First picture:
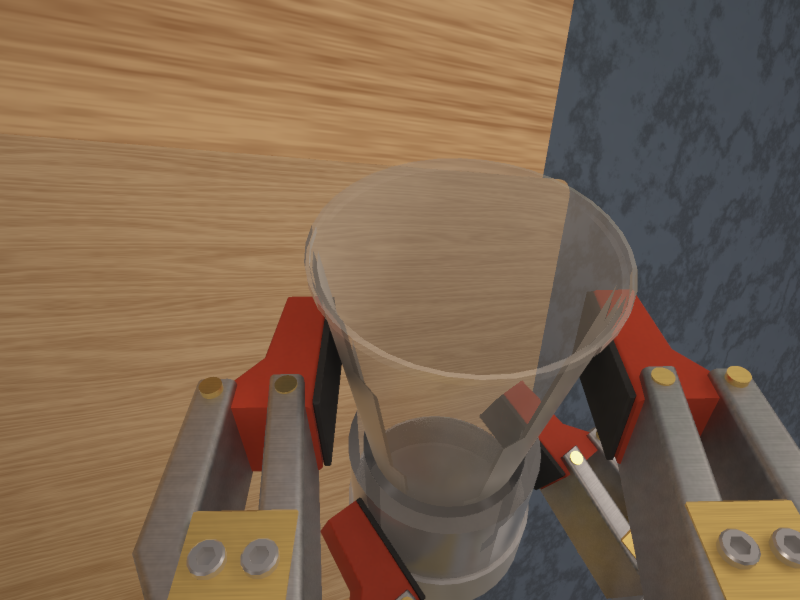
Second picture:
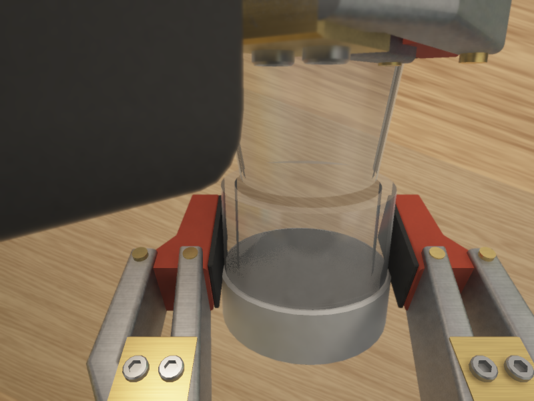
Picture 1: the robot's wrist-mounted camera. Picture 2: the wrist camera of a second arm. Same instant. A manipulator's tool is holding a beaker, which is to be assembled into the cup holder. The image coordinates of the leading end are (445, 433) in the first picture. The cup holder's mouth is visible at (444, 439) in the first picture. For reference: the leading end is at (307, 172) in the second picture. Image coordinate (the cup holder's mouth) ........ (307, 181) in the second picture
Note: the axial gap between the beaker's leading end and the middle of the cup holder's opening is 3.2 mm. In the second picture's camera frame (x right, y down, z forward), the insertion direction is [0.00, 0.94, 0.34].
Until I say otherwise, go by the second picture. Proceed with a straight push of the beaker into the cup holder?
Yes. It's lined up and straight, so guide it straight in.
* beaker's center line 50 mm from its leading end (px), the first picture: (458, 327)
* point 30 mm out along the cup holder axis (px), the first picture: (451, 379)
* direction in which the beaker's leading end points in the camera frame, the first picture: [-0.02, 0.70, 0.71]
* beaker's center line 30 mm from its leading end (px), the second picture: (308, 83)
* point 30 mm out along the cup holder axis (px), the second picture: (310, 93)
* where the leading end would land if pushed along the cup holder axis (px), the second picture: (307, 181)
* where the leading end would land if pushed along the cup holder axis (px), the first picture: (444, 439)
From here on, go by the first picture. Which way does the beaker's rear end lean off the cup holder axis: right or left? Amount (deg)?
0°
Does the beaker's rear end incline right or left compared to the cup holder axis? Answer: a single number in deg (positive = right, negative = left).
0
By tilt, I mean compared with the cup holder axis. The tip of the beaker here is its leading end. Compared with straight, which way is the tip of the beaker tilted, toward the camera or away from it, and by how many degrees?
Away from the camera, 2°
